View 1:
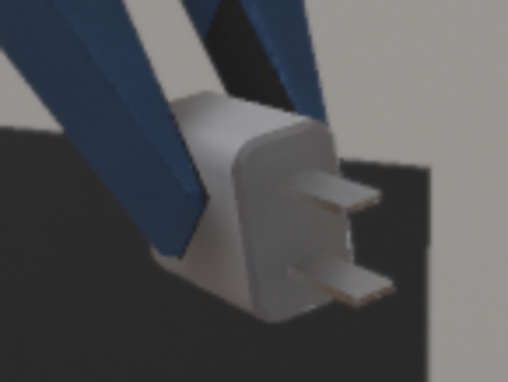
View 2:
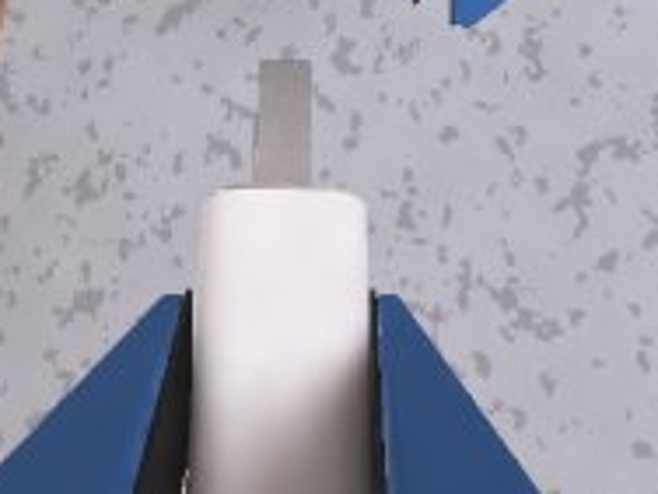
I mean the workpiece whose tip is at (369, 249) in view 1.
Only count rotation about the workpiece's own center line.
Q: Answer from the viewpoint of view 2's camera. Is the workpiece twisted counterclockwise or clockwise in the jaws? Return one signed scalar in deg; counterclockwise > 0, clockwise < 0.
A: -5.9
